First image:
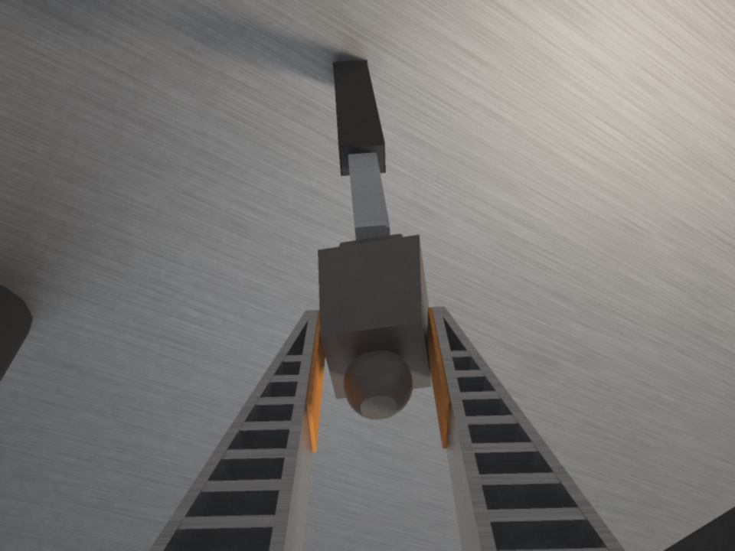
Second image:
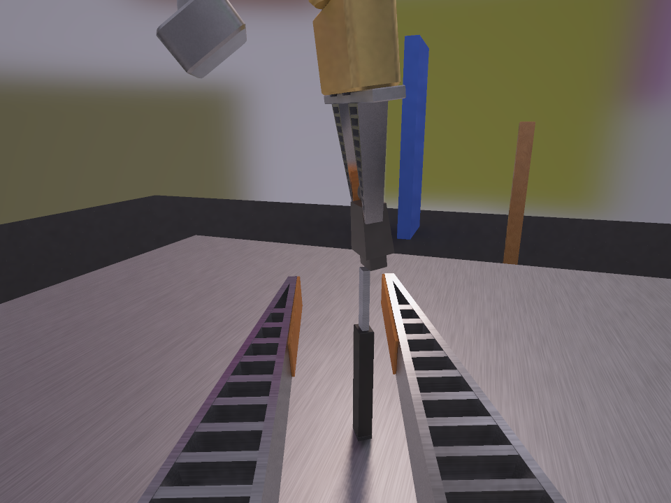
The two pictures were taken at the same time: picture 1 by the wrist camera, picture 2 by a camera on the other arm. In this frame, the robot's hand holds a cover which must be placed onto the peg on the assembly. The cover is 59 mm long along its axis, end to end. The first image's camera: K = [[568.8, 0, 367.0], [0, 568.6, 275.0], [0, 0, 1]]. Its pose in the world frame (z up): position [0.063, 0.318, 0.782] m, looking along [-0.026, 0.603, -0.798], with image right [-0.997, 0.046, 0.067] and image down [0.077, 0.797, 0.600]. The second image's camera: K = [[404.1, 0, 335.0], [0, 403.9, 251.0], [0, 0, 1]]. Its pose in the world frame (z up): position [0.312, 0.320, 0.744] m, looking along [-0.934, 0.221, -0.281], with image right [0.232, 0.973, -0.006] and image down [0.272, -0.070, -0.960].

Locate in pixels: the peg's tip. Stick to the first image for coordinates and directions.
(372, 233)
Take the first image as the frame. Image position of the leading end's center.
(374, 258)
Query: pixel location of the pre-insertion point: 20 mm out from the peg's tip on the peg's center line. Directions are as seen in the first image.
(378, 278)
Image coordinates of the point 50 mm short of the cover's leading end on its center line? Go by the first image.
(377, 377)
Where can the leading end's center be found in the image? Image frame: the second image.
(373, 264)
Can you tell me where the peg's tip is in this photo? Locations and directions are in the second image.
(364, 268)
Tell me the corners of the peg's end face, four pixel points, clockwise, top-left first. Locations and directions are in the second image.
(359, 267), (366, 266), (370, 270), (363, 271)
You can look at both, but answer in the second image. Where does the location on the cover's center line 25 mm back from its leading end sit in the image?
(370, 231)
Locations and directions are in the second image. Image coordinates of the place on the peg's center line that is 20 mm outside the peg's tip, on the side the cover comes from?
(365, 241)
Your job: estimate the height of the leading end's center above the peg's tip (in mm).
2 mm
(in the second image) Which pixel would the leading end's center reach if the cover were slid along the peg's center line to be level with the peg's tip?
(373, 268)
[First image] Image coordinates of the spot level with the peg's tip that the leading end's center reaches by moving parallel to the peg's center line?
(373, 253)
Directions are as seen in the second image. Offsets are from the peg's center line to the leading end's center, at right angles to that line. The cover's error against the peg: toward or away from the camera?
Away
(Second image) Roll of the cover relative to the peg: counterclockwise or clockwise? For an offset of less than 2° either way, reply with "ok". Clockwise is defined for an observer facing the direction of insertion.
counterclockwise
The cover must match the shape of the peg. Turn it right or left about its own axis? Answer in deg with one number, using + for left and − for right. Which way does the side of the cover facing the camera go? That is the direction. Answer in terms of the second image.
7
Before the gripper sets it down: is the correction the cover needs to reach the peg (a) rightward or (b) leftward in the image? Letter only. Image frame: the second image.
b
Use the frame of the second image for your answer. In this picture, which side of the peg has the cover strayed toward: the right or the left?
It has strayed toward the right.
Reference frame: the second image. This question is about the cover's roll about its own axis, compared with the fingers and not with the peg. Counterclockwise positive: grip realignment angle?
-8°
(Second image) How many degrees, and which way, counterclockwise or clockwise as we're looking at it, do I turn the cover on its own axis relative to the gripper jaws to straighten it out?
8 degrees clockwise
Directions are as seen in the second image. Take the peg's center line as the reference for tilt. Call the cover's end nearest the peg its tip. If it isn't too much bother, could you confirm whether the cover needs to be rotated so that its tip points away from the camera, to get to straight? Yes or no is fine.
No
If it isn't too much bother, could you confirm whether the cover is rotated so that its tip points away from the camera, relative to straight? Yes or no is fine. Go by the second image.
Yes
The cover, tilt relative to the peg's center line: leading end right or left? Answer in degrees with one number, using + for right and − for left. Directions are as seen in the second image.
6
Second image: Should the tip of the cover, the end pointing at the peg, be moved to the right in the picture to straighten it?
No
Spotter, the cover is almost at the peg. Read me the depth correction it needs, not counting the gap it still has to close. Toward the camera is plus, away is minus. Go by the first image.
+7 mm
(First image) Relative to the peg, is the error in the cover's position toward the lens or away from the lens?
Away from the lens
